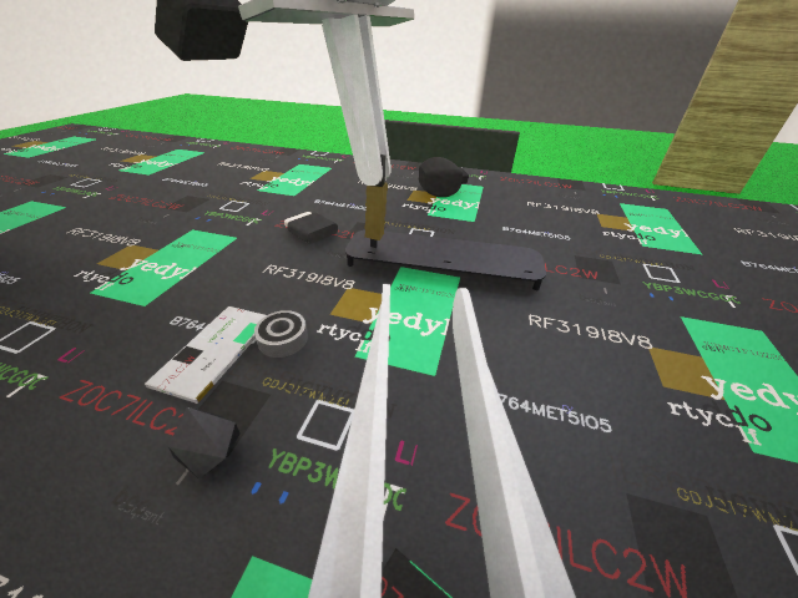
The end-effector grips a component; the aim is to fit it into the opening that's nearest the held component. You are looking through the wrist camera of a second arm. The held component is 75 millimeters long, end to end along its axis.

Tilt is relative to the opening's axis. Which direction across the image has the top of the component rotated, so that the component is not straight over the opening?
Right
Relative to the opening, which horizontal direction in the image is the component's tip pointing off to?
Left
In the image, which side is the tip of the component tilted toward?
Left
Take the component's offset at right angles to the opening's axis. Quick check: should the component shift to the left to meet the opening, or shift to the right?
It should shift to the left.
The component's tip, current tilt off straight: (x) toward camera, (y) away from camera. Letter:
y
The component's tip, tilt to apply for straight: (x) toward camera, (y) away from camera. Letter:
x
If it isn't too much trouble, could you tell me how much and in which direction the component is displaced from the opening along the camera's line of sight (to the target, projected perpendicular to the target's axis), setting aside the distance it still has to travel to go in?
7.5 mm away from the camera
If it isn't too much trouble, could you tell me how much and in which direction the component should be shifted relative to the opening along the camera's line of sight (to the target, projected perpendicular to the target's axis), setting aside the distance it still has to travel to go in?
7.5 mm toward the camera
